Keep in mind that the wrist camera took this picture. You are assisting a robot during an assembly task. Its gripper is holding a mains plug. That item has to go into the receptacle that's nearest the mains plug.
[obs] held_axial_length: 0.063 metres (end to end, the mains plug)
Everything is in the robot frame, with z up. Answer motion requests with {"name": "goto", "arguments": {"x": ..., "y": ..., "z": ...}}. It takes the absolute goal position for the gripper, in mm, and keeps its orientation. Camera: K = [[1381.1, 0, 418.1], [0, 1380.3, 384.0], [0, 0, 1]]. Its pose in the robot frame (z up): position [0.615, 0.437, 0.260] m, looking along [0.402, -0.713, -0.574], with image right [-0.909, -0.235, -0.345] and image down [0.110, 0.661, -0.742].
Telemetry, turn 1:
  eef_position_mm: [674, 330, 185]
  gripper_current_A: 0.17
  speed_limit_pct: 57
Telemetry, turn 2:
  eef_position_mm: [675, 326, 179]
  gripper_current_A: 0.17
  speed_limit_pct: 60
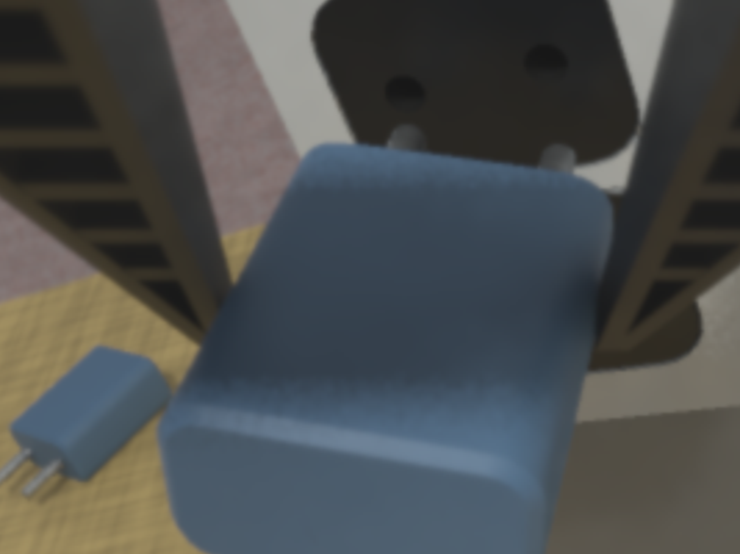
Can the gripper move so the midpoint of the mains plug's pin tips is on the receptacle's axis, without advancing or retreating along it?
{"name": "goto", "arguments": {"x": 675, "y": 326, "z": 185}}
